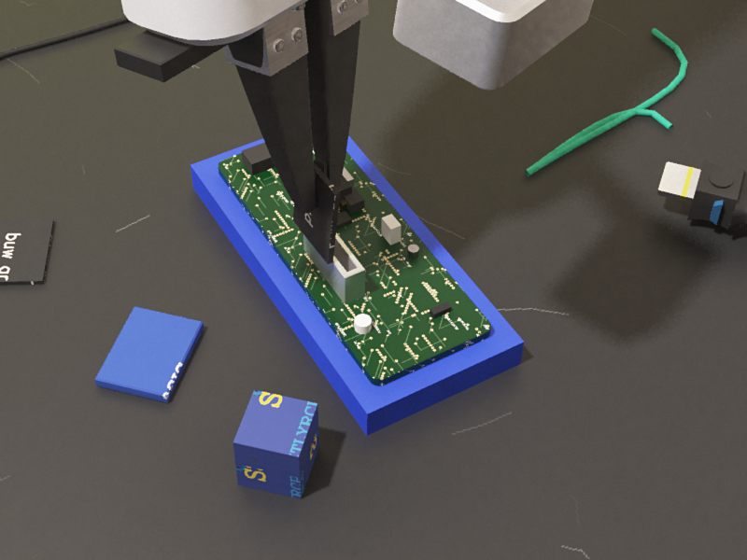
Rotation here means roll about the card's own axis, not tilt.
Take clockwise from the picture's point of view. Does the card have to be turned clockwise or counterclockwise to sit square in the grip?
counterclockwise
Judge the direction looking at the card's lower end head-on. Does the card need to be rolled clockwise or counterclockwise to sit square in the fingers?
clockwise
